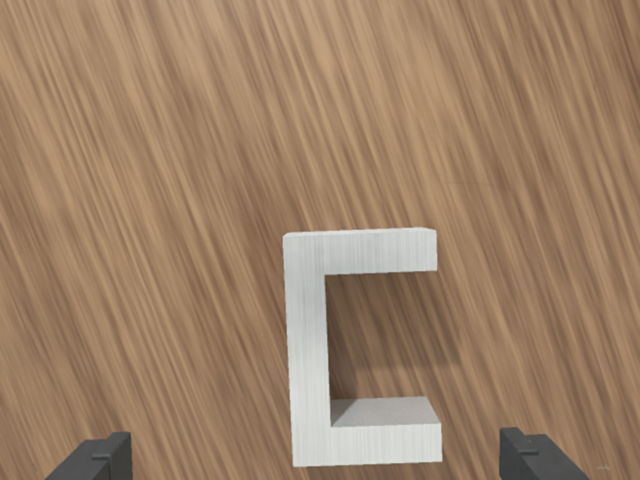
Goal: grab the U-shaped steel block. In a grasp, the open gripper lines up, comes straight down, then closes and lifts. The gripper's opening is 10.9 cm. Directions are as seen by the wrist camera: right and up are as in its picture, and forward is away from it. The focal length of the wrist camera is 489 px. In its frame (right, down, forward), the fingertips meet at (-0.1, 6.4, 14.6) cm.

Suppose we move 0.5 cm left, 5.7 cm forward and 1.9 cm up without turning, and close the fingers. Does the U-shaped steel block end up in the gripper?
Yes.

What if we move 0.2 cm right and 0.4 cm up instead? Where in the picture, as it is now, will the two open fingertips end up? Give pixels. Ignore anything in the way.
(138, 442) and (504, 438)

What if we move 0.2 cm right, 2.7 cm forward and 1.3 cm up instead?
(169, 386) and (477, 382)
